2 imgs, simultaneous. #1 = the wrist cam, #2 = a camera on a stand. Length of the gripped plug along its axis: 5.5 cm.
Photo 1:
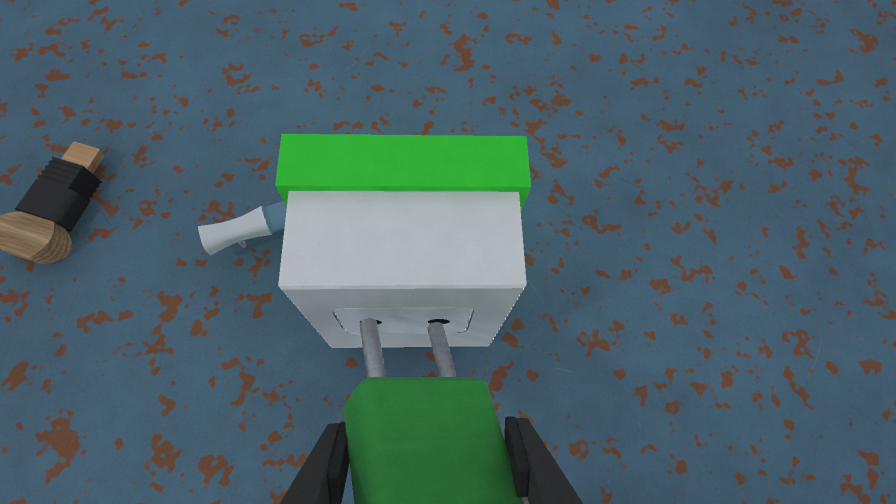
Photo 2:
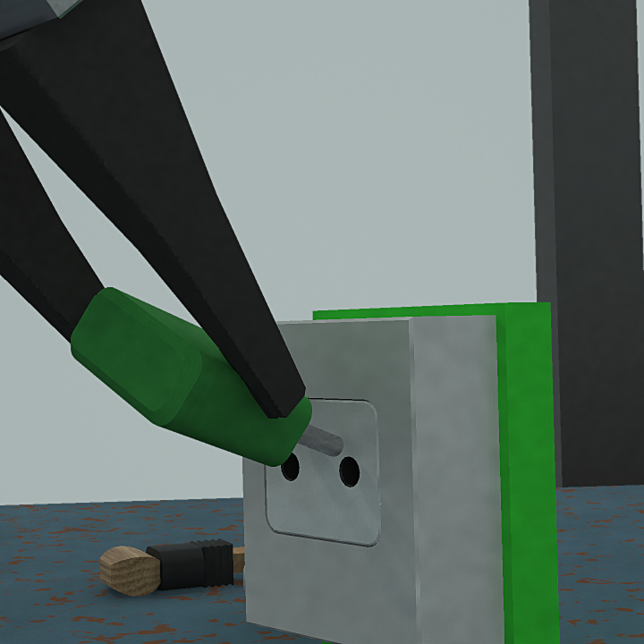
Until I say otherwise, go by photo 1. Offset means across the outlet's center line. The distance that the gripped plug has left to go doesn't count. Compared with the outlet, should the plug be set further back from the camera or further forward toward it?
Further back
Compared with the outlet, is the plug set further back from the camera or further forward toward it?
Further forward
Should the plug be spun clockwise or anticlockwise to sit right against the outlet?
anticlockwise
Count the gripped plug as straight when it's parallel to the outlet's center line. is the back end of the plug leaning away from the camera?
no
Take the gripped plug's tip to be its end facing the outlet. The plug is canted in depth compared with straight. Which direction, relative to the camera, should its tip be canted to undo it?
Toward the camera
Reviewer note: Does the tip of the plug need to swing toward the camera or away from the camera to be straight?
The tip needs to swing 19° toward the camera.
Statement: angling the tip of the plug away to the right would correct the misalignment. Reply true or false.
true
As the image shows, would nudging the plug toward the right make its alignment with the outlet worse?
No
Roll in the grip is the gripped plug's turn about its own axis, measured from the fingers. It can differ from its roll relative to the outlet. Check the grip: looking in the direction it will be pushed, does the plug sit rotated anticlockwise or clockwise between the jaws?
It sits rotated clockwise between the jaws.
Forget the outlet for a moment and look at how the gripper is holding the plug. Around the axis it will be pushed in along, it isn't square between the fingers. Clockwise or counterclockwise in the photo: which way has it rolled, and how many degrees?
clockwise, 24 degrees
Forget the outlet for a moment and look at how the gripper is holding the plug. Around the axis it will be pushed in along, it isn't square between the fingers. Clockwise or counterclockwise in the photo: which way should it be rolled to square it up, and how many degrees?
counterclockwise, 24 degrees
